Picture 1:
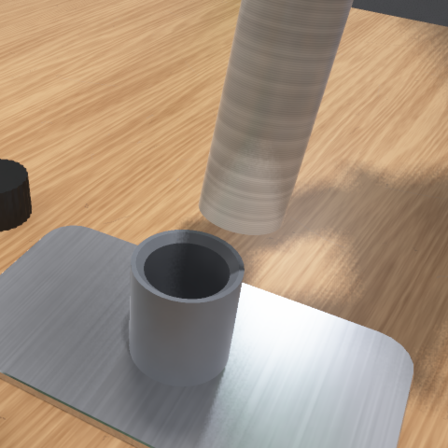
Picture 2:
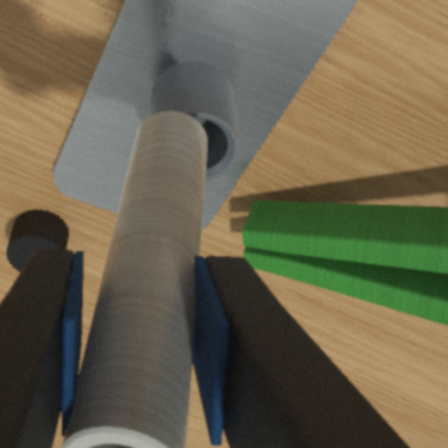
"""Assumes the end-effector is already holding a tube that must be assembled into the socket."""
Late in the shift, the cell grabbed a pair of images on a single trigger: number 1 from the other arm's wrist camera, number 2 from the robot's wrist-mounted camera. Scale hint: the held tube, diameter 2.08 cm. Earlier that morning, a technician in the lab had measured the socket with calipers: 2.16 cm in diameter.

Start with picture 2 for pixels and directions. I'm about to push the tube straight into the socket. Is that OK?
No. Swing the tube's tail end 4° right and 5° to the far side, pivoting on its tip. Move the tube 6.5 mm right and 12.0 mm to the far side. Then slide it straight in.
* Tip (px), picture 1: [240, 211]
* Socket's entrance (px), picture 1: [187, 263]
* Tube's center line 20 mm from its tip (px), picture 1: [260, 134]
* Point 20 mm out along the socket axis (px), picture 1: [194, 196]
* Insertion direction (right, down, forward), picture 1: [-0.01, 0.78, 0.63]
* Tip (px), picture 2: [171, 142]
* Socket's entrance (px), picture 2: [193, 149]
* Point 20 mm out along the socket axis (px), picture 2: [194, 191]
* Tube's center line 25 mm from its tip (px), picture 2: [163, 191]
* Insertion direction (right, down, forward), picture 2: [0.13, -0.61, 0.78]
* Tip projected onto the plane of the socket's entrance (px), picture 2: [171, 118]
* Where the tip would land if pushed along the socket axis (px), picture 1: [234, 250]

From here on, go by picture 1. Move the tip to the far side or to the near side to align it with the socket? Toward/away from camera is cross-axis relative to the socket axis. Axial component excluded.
Near side
